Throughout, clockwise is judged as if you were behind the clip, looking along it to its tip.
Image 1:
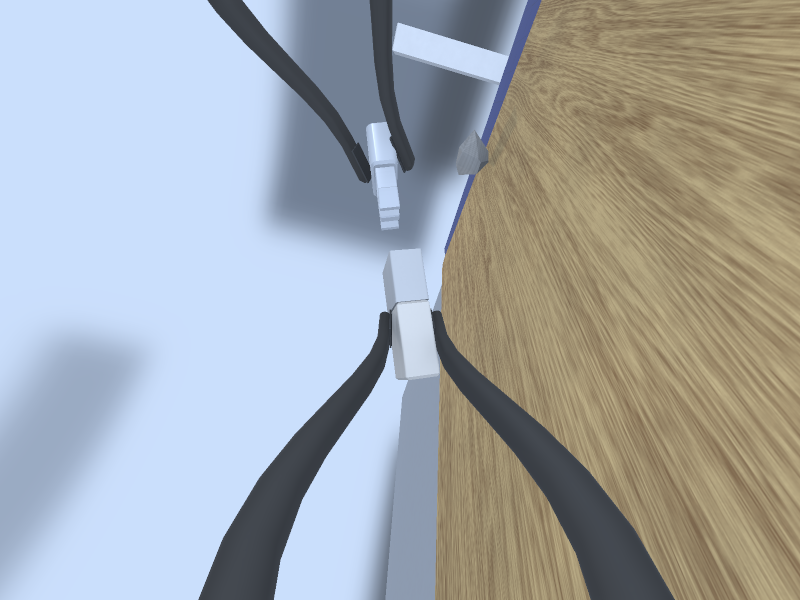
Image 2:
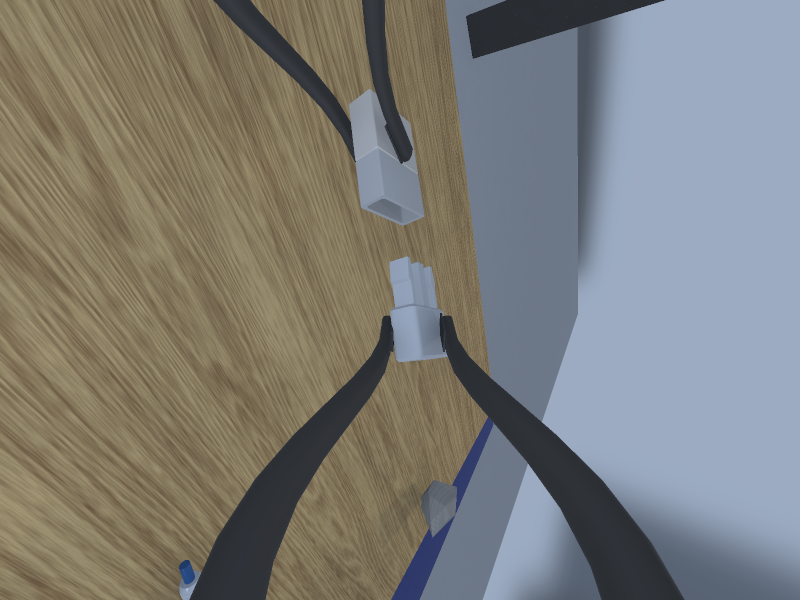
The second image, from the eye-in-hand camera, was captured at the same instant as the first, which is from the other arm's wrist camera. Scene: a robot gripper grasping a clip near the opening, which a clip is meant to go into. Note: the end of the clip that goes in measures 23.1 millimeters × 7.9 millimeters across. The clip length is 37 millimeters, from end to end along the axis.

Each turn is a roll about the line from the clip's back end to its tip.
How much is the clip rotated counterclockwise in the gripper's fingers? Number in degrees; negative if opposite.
29
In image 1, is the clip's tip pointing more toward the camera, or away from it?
toward
